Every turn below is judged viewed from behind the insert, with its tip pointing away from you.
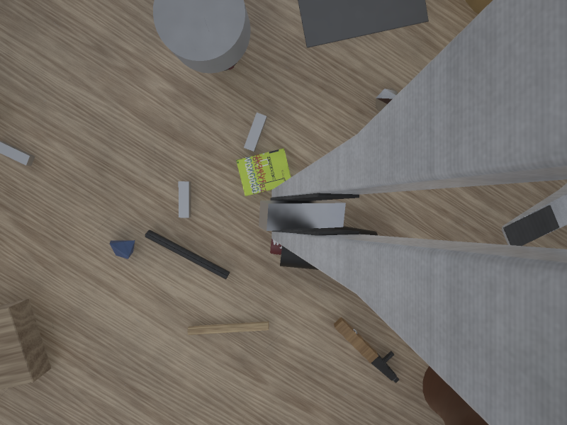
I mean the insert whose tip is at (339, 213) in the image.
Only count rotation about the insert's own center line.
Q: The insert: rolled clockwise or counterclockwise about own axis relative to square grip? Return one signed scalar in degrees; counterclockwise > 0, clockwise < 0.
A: -11
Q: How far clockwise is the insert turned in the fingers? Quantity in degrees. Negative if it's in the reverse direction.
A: 11
